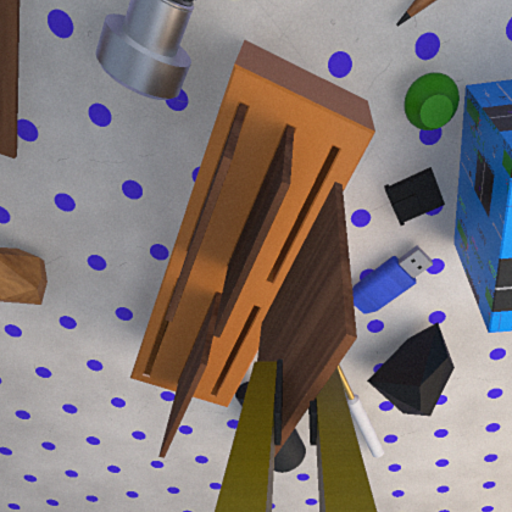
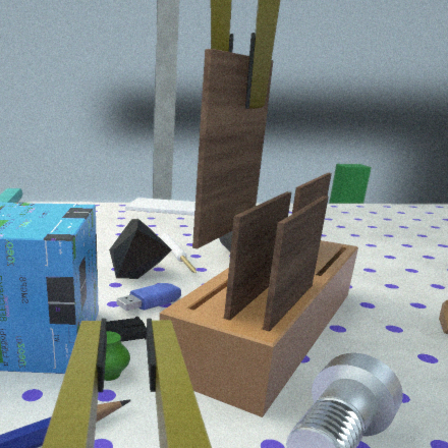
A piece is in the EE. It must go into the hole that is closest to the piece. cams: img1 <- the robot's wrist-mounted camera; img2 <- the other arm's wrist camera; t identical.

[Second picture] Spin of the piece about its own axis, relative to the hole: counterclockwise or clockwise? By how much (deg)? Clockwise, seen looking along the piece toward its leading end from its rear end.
0°
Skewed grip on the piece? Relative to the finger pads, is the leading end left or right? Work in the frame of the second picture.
Left
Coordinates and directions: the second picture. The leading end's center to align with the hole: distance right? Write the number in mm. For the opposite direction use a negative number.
0
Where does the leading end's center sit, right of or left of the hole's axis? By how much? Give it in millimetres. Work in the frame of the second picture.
0 mm
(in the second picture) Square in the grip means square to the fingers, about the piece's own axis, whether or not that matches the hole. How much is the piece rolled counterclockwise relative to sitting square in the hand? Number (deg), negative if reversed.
-24
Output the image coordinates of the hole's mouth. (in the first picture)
[299, 221]
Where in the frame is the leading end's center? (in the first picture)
[297, 260]
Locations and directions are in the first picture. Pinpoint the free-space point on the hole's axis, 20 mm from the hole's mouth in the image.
[298, 247]
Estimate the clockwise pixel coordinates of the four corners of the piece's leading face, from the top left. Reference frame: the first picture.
[334, 181], [342, 184], [267, 324], [261, 322]
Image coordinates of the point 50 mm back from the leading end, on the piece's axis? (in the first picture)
[294, 354]
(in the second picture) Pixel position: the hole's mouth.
[221, 287]
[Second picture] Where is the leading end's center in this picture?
[226, 232]
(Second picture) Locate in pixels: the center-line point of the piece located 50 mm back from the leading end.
[237, 122]
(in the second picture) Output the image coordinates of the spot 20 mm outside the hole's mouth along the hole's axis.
[224, 249]
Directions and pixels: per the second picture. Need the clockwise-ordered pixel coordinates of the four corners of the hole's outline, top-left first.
[187, 307], [243, 268], [248, 269], [193, 309]
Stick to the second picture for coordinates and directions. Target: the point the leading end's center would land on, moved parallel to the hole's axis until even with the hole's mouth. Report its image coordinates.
[221, 287]
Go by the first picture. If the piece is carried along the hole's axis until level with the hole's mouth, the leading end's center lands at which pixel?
[299, 221]
